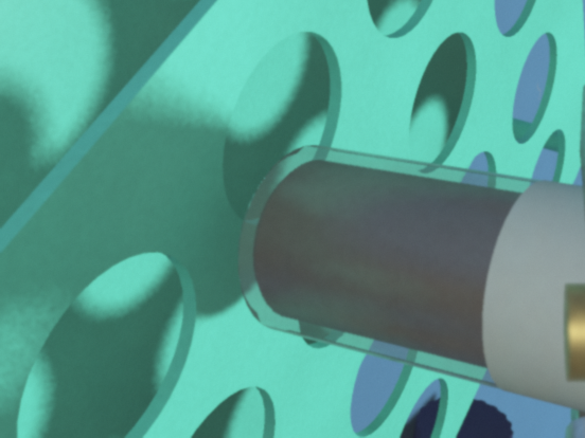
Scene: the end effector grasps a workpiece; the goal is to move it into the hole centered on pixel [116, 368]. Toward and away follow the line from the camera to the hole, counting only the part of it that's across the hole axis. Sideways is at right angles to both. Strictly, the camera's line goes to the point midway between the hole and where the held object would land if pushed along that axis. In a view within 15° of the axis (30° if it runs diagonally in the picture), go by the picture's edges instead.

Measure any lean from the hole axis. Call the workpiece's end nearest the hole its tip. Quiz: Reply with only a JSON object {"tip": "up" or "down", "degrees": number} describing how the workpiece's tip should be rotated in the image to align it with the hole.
{"tip": "up", "degrees": 5}
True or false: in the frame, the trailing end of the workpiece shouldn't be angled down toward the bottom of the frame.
False
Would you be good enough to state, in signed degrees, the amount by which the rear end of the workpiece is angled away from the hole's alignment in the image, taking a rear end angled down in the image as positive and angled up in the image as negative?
-5°
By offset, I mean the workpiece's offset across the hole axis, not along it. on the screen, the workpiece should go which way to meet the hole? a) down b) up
a
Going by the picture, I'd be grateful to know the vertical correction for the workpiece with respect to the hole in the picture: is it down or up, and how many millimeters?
Down, 17.4 mm
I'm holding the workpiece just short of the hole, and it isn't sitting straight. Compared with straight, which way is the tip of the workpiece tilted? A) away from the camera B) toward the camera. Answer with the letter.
A
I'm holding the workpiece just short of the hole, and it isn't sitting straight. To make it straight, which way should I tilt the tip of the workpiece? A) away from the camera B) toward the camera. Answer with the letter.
B
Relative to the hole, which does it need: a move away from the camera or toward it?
toward
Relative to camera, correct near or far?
Near
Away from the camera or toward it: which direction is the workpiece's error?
Away from the camera.
